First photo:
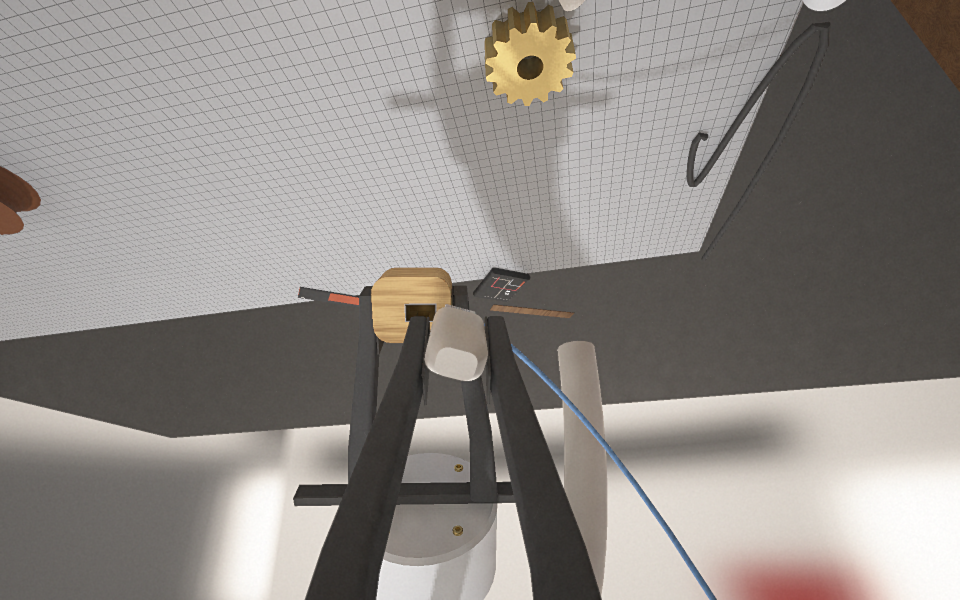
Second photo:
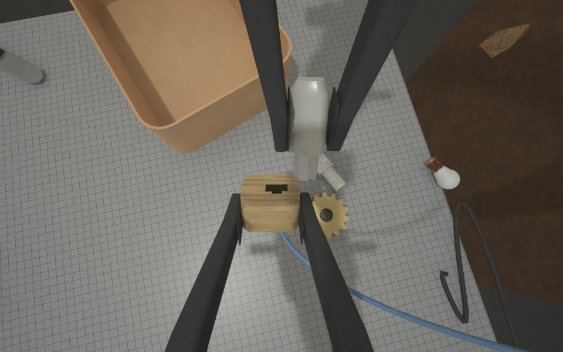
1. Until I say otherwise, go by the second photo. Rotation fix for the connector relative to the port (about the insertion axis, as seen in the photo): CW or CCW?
CCW

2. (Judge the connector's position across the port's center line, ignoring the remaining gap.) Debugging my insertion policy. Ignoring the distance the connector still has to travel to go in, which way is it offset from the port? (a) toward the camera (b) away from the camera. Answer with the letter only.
b

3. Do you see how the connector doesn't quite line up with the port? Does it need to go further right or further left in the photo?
It needs to go further left.
